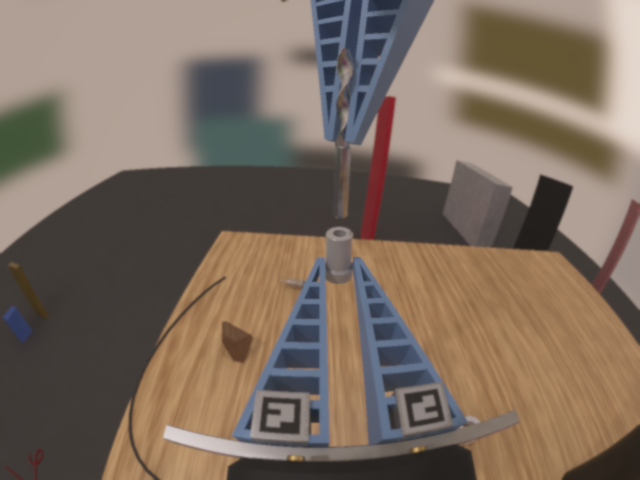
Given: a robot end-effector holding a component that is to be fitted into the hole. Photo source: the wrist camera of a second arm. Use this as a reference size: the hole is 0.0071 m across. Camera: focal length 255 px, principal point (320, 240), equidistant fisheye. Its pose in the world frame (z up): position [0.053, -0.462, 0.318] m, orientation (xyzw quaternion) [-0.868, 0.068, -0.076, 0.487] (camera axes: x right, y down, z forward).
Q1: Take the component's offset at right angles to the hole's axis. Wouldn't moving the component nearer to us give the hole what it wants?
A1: No
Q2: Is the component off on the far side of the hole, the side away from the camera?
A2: No
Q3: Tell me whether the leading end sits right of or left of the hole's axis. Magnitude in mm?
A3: 0 mm
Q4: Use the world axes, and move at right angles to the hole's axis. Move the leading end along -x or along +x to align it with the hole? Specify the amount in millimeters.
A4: +x, 1 mm
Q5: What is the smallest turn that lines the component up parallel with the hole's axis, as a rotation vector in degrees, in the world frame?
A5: [0, -1, 0]
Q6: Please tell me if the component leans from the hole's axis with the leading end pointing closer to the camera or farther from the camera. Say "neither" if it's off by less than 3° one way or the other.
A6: neither
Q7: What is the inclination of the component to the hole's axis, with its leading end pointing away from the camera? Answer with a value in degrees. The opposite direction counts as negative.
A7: 0
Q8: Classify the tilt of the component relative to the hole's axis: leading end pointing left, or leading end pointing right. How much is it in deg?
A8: Left, 1°
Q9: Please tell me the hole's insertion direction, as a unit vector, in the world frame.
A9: [0.08, 0.01, -1.00]
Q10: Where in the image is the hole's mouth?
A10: (339, 233)
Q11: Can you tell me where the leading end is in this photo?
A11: (340, 215)
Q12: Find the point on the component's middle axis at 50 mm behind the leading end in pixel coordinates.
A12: (344, 107)
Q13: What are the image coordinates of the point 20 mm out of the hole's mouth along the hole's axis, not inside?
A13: (340, 197)
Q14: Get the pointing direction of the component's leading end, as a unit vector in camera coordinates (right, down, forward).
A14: [-0.01, 0.85, 0.53]
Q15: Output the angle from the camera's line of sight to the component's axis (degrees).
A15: 63°
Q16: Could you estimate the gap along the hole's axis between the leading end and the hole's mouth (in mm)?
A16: 13 mm
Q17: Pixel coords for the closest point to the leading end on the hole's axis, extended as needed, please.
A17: (340, 211)
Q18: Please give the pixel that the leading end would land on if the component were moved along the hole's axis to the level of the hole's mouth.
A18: (339, 238)
